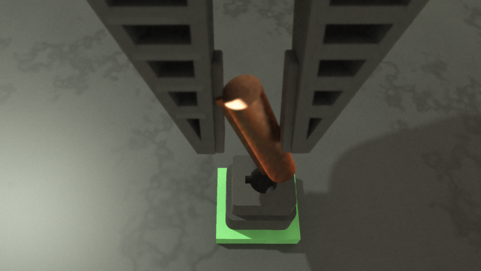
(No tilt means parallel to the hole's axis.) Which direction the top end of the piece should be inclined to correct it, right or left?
It should be inclined to the right.
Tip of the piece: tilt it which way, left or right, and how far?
20° to the left
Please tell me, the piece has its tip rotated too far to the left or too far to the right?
Too far to the right.
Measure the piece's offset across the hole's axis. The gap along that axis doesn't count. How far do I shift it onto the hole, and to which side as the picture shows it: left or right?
4 mm to the left
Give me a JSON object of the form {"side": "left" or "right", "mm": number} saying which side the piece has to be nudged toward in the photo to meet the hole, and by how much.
{"side": "left", "mm": 4}
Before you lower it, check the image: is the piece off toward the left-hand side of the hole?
No
